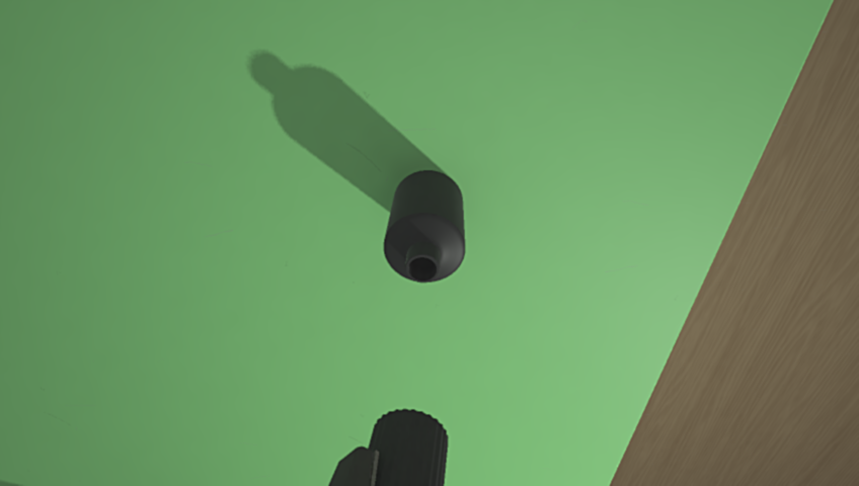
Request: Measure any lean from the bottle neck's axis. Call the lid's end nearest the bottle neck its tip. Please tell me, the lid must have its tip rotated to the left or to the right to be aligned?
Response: To the left.
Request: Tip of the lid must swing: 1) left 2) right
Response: 1
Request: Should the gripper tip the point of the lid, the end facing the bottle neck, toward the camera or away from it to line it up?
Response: Toward the camera
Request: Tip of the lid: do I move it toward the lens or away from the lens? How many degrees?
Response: Toward the lens, 3.5°
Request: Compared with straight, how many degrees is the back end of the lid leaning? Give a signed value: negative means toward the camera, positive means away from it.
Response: -3.5°
